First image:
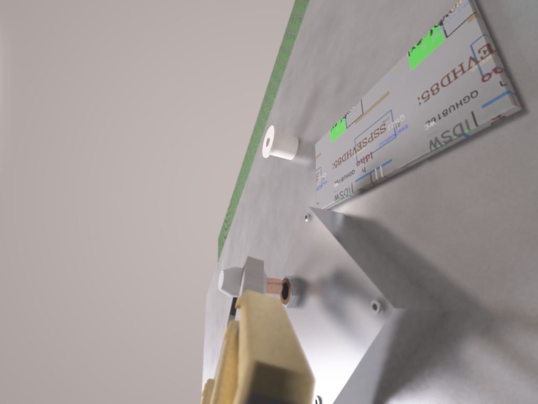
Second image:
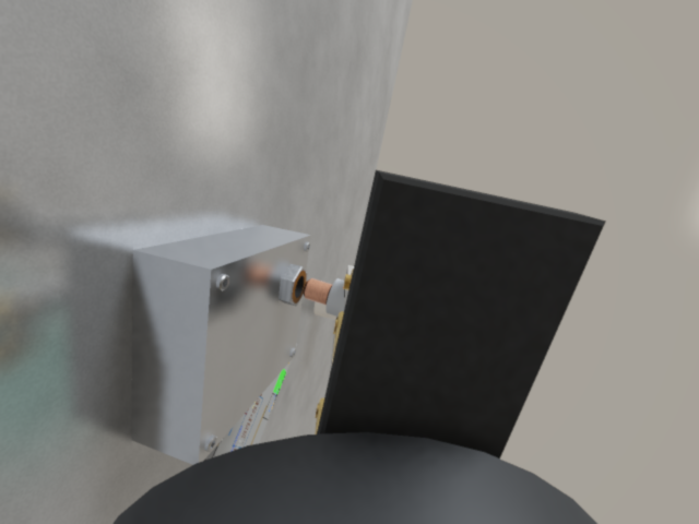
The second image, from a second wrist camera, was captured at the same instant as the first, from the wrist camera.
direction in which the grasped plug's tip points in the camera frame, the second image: [-0.94, -0.27, 0.21]
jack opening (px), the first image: (285, 291)

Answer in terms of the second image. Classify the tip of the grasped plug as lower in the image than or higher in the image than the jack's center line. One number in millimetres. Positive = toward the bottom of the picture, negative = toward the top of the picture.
-0.4
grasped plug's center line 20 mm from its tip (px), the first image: (252, 283)

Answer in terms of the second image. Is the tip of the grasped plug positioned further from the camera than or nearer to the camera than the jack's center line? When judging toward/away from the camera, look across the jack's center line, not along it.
further
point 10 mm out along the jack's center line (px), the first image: (270, 290)
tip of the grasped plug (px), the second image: (306, 287)
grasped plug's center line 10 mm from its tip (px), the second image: (325, 293)
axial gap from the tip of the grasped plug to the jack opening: 2.4 mm
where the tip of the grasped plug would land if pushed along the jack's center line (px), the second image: (301, 286)
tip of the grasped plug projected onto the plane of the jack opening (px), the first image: (284, 287)
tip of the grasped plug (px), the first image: (280, 286)
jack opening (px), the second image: (299, 286)
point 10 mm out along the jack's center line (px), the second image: (319, 291)

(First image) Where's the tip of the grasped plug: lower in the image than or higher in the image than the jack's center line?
higher

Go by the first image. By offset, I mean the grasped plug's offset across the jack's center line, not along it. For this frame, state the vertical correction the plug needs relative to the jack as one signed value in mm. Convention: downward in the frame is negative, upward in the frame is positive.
-2.3 mm
